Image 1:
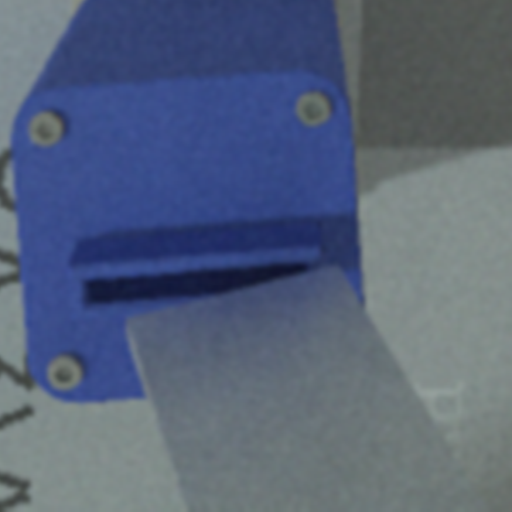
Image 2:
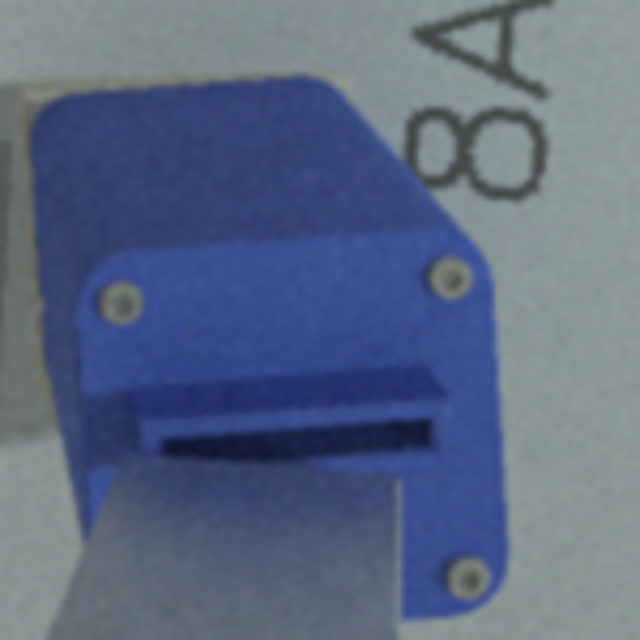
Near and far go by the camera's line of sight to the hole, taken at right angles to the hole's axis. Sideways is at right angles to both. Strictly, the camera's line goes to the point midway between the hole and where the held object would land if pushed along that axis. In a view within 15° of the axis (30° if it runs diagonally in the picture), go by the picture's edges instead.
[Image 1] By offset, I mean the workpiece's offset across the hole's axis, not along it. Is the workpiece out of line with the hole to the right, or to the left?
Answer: right

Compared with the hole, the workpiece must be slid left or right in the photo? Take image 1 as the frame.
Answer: Left

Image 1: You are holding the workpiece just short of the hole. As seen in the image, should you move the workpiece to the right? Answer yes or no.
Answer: No

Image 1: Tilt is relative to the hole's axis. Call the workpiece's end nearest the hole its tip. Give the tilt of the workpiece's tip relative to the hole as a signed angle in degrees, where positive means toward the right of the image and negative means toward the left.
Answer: -19°

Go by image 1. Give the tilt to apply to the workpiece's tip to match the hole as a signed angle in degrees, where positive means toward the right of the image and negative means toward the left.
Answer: +19°

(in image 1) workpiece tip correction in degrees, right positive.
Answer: 19

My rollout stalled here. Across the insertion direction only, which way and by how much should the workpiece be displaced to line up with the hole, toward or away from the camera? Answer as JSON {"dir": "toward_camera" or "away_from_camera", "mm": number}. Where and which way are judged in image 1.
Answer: {"dir": "away_from_camera", "mm": 1}

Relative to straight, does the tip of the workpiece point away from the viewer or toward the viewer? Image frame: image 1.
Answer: toward

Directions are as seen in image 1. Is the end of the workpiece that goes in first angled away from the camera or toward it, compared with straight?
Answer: toward

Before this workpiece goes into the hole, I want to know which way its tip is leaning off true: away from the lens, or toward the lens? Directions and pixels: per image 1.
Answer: Toward the lens
